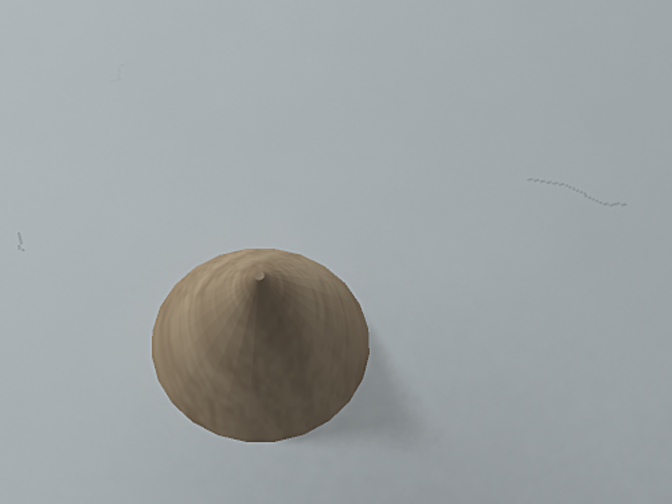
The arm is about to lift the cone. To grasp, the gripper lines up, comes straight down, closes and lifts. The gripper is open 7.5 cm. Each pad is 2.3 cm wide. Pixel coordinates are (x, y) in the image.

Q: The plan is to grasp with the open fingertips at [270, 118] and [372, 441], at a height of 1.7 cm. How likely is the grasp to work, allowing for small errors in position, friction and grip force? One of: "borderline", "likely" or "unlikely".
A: borderline
